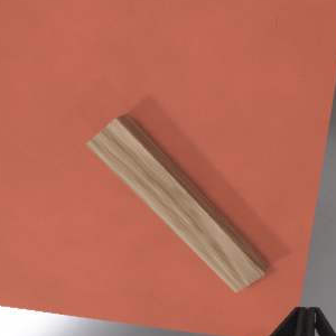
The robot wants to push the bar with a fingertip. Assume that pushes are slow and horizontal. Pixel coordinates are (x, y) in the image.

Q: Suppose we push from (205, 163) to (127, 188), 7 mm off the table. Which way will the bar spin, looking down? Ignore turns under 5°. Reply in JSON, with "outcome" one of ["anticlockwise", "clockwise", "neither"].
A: {"outcome": "anticlockwise"}
